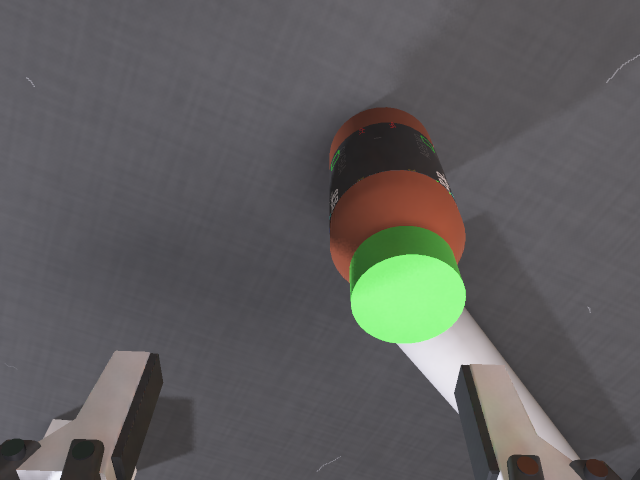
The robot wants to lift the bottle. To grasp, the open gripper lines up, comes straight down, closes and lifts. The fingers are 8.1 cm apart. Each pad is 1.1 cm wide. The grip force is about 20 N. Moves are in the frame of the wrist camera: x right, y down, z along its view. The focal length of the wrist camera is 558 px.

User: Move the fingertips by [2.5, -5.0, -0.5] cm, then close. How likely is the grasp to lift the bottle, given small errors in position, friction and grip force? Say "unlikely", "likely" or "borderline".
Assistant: unlikely

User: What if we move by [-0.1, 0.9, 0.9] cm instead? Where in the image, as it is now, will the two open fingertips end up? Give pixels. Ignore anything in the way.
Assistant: [168, 389] and [446, 399]

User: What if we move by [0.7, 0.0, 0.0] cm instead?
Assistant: [188, 367] and [483, 378]
